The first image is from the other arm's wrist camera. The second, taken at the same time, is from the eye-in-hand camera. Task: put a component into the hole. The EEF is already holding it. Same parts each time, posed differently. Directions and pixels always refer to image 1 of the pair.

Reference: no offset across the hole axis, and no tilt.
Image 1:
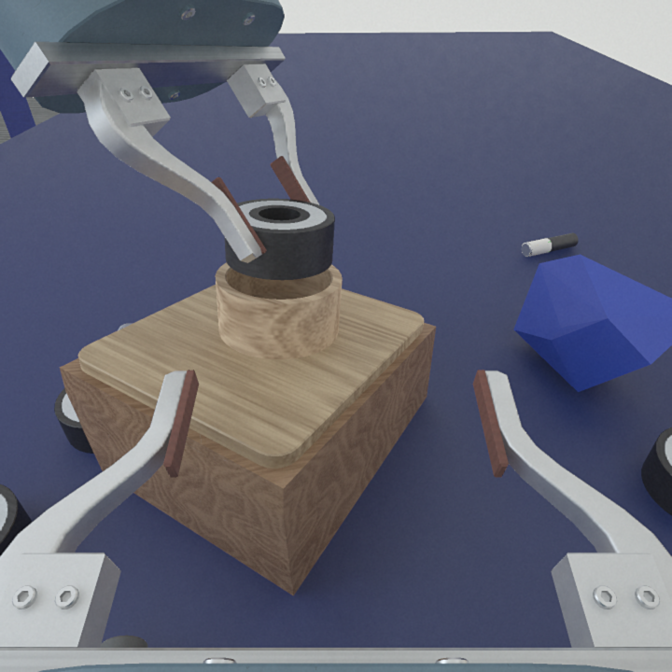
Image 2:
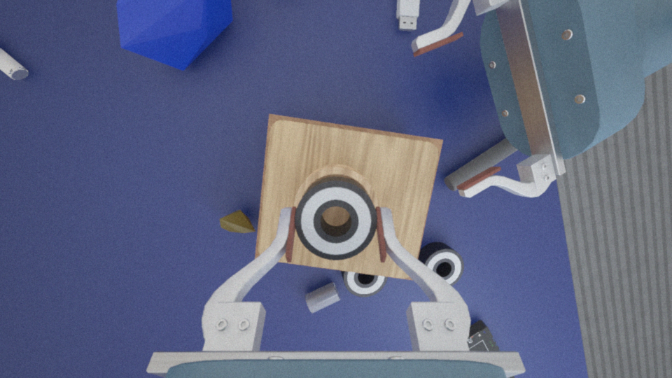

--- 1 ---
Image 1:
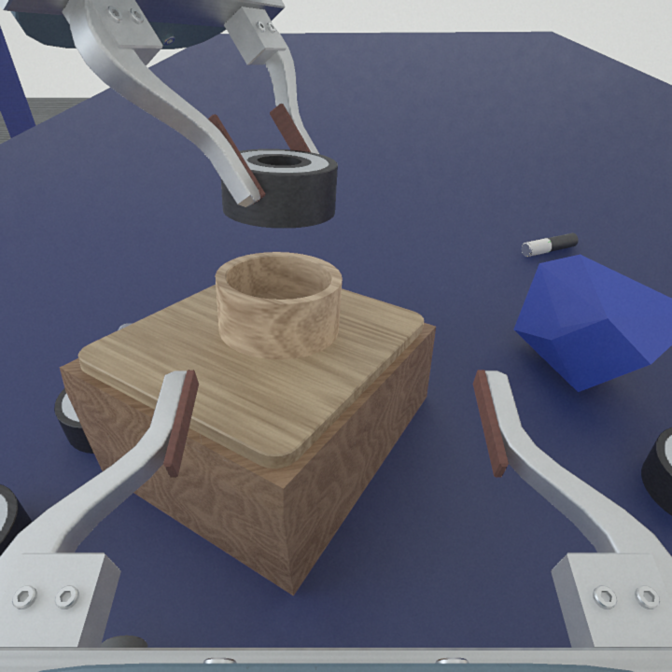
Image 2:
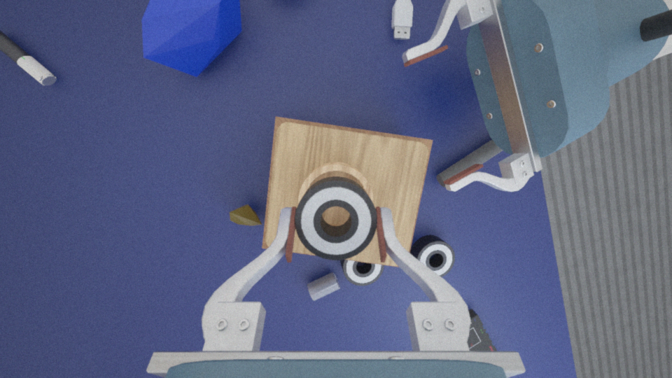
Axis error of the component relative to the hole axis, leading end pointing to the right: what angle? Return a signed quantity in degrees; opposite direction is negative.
0

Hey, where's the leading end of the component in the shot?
[279, 209]

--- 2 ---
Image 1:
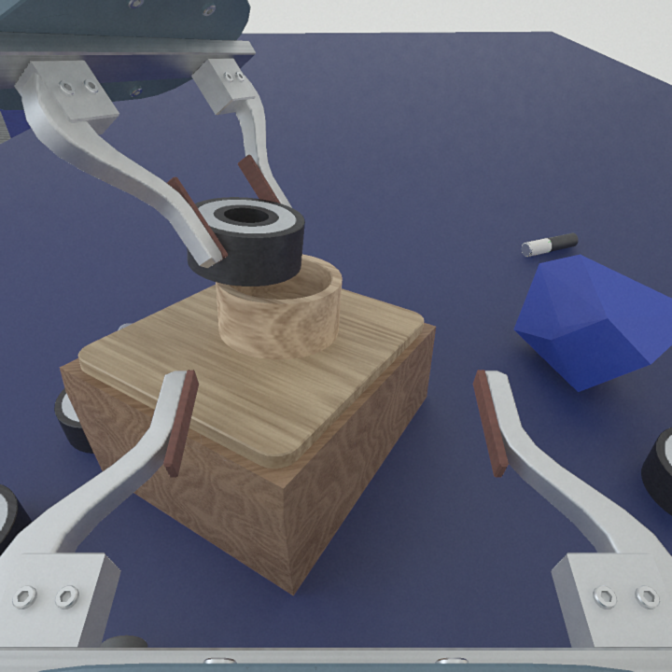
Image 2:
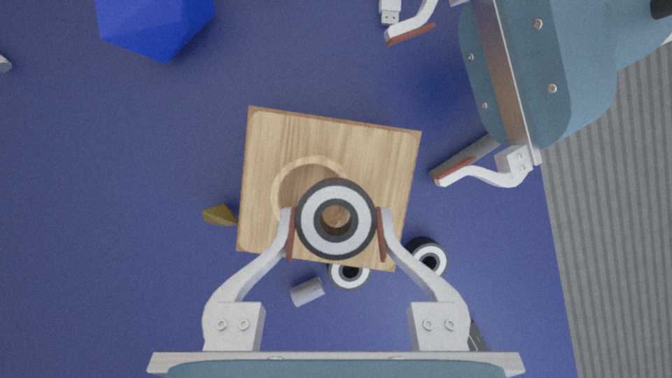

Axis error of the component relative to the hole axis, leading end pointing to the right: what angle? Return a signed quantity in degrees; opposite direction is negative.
-3

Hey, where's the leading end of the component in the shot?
[245, 261]

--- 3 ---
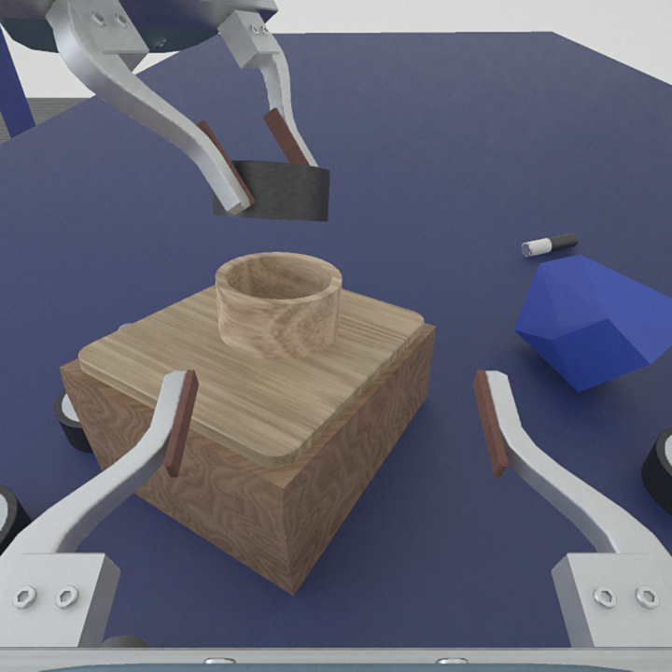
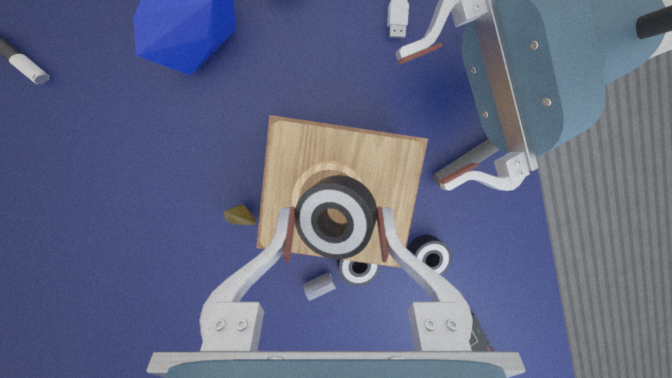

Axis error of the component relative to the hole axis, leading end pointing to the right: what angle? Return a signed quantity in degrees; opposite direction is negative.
-2

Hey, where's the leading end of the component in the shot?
[270, 218]
